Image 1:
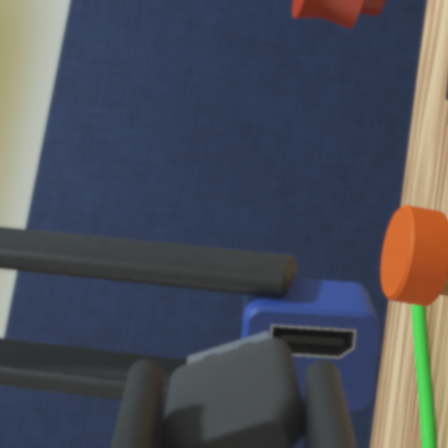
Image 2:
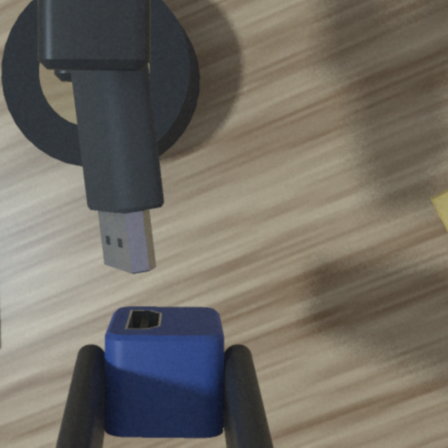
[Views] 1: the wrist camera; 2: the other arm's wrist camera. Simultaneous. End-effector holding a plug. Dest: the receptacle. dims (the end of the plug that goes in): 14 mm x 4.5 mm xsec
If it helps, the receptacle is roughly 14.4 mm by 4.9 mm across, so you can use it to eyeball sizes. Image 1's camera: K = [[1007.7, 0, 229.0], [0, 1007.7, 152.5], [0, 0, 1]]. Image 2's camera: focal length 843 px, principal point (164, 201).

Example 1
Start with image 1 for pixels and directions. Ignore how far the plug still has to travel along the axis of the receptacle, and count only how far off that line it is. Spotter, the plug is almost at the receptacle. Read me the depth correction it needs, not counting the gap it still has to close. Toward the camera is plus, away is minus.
-3.6 mm

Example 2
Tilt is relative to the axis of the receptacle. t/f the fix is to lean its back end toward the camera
false

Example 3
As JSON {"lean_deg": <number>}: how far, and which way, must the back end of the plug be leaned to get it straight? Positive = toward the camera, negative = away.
{"lean_deg": -7}

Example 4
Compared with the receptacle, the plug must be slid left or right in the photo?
Right

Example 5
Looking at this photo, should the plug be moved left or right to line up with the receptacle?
It should be moved right.

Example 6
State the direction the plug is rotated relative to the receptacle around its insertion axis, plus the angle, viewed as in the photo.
counterclockwise, 22°
